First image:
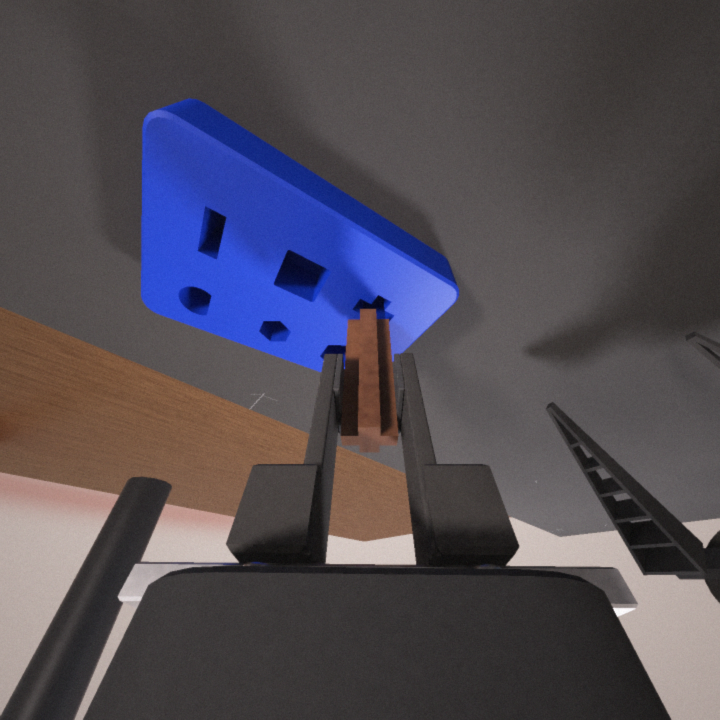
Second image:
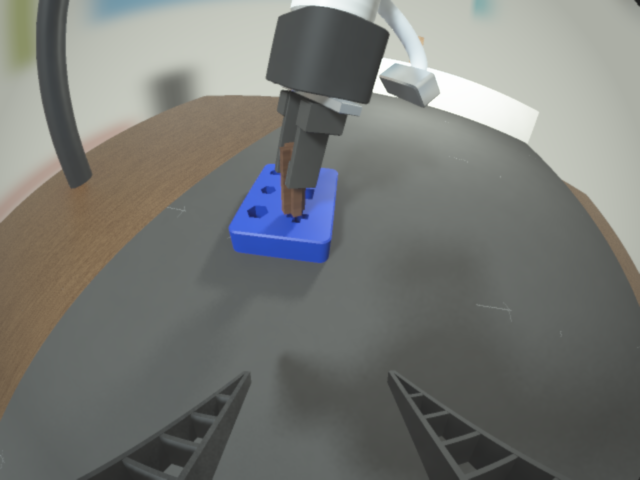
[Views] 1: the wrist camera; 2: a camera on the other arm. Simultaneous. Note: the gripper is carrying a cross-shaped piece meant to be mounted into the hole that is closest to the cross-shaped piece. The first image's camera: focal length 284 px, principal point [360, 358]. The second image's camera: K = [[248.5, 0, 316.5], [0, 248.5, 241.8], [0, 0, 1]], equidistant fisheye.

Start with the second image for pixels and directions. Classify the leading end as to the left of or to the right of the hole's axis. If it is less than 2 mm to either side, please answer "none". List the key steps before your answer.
Leading end at [293, 209], hole at [297, 215]
Gap along the axis ≈ 5.1 mm
Pushed straight in, it lands at [293, 214]
Its miss has a component of 4.2 px to the left
Scale that way ≈ 1.21 px/mm
Offset = 4.2 / 1.21 = 3.5 mm
Answer: Left
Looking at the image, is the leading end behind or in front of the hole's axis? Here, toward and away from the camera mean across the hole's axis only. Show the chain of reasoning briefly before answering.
The second image: leading end at [293, 209], hole at [297, 215]
The first image: leading end at [368, 324], hole at [373, 312]
Let g be the gap along the axis, d the offset away from the second image's camera, and s the offset to the right in the second image
s ≈ -3.5 mm
In the second image it looks 4.7 mm out along the axis: 0.79 g + 0.62 d + 0.01 s = 4.7
In the first image it looks -2.6 mm across the axis (right is positive): -0.92 d + 0.4 s = -2.6
Solving: g = 5.0 mm, d = 1.3 mm
Answer: Behind
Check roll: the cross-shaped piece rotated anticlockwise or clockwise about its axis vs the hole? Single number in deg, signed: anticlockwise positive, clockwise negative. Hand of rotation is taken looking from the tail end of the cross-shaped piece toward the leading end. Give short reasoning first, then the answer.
Across its leading end, its midline runs from [283, 212] to [303, 207]
Matched to the hole, that would run from [282, 208] to [304, 211]
So it's rolled about 32° anticlockwise
Answer: 32
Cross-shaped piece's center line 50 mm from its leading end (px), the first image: [369, 426]
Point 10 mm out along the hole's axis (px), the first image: [374, 327]
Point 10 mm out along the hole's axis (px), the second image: [297, 205]
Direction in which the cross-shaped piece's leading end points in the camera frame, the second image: [-0.06, 0.72, 0.70]
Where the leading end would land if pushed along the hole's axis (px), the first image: [368, 317]
